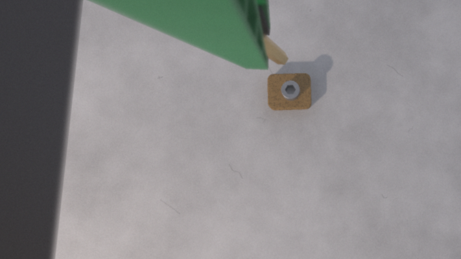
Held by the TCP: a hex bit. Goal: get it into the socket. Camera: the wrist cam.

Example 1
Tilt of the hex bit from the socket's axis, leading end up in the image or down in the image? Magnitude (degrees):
Up, 8°
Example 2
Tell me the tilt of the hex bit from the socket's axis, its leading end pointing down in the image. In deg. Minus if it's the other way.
-8
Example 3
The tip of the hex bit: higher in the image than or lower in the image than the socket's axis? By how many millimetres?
Higher, 3.6 mm
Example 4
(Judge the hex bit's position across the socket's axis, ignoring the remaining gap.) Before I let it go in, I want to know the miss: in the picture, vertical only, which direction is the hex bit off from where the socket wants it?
Up
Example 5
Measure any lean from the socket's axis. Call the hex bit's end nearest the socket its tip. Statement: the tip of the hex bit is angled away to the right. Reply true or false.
true
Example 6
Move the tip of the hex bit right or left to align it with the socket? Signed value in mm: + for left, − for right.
-0.3
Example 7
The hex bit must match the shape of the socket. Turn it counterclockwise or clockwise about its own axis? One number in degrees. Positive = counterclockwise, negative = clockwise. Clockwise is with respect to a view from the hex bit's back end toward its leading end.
4
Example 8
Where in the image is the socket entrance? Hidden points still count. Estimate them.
(290, 89)
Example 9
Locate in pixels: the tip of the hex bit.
(281, 58)
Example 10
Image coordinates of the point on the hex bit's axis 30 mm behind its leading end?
(270, 49)
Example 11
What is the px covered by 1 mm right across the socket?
1.4
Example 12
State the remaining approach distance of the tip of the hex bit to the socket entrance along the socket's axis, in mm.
Can't tell exactly from nearly end-on: roughly 45 to 72 mm. A look from the side would help.
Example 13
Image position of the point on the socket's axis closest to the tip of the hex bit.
(282, 65)
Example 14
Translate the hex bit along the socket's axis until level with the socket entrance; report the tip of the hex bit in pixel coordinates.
(289, 84)
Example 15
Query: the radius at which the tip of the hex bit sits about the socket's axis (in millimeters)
3.6 mm
